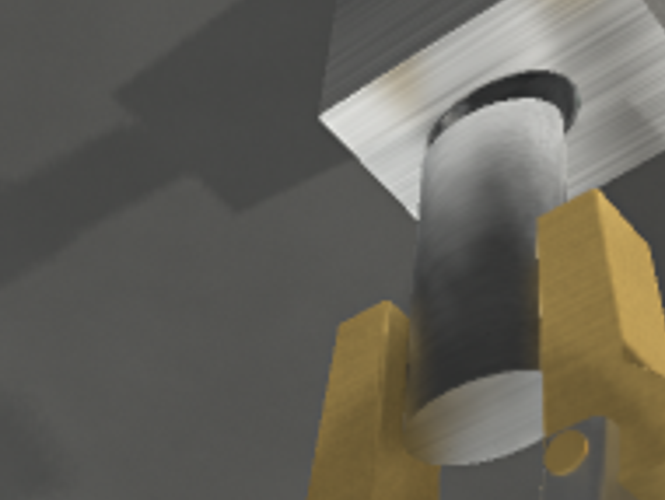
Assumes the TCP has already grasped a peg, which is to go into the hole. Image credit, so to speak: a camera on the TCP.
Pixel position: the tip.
(491,147)
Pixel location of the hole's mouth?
(502,126)
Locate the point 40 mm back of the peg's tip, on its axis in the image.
(488,364)
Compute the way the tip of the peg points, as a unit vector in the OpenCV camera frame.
[-0.01, -0.67, 0.74]
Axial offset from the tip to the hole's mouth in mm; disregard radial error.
3.1 mm
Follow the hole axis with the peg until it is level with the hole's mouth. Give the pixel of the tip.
(490,134)
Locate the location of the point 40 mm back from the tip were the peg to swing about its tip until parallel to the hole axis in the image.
(500,352)
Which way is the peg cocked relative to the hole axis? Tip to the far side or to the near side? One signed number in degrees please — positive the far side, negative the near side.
-3
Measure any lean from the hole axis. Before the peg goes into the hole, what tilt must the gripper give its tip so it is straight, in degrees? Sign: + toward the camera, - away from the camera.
-3°
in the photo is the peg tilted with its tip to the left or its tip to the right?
right
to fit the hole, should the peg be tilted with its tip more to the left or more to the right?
left
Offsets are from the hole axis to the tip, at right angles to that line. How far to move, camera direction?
1.2 mm toward the camera.
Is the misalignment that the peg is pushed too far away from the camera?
Yes
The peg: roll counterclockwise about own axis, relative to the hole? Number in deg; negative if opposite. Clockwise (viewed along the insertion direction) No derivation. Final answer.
2
